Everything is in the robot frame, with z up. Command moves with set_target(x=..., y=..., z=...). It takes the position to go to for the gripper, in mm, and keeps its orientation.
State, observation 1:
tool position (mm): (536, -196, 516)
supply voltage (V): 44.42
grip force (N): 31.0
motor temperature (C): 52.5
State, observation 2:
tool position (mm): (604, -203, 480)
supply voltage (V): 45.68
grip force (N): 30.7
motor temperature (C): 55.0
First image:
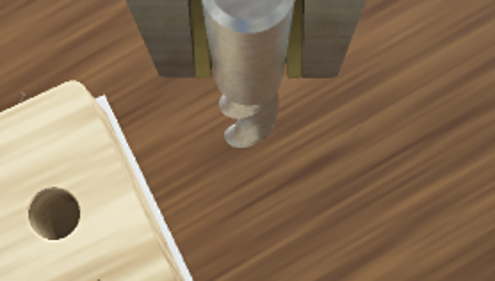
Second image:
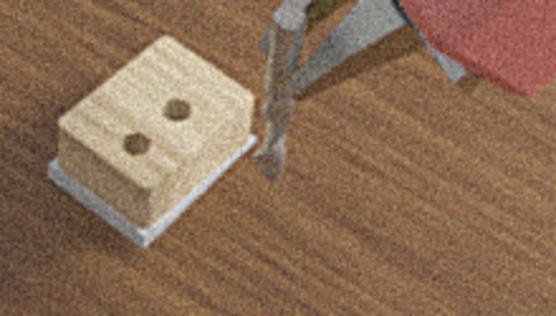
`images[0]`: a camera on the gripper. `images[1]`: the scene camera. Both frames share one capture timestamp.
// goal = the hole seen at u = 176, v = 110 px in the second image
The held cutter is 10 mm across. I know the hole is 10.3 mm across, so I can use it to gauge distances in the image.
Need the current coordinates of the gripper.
(604, -203, 480)
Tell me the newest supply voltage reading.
45.68 V
